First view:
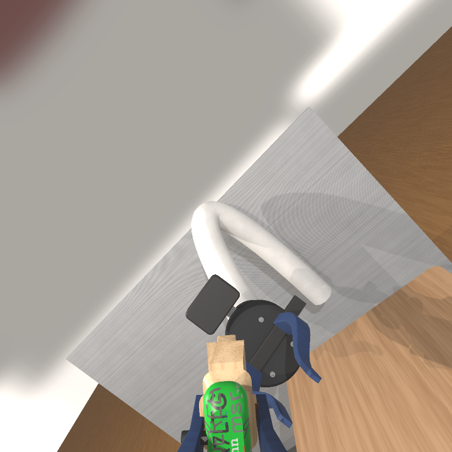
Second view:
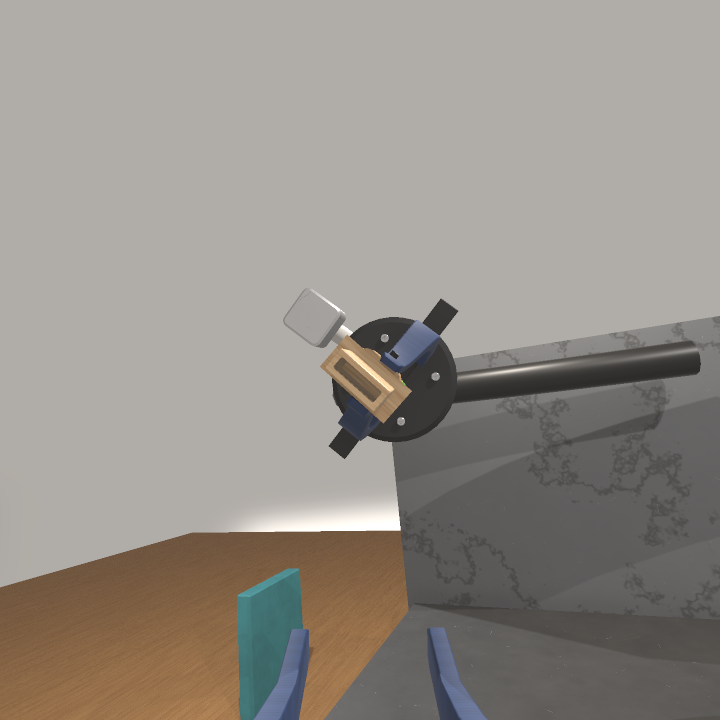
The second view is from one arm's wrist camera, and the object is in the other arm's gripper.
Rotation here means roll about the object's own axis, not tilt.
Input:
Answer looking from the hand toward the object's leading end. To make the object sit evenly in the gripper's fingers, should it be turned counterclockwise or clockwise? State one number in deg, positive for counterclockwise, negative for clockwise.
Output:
-4

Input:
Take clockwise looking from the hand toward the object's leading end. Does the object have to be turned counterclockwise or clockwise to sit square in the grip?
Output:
Clockwise

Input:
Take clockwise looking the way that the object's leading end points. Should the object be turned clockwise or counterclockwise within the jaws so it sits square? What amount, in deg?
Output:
4° clockwise

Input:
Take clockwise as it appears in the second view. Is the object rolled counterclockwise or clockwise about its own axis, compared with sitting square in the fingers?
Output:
Clockwise
